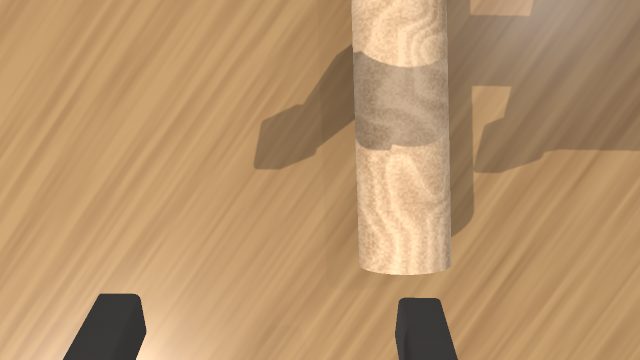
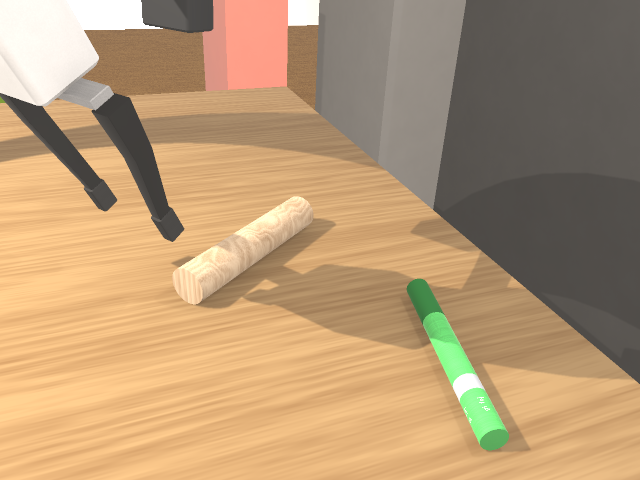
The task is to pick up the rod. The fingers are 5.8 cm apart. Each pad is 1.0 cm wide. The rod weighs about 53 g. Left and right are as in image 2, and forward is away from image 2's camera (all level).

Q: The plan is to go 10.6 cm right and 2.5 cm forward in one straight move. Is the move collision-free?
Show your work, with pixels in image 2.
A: Path of the gripper's tip: [139, 218] to [295, 208]
Height above the table: 5.6 cm to 5.6 cm
Nothing is in the way.
Answer: Yes.
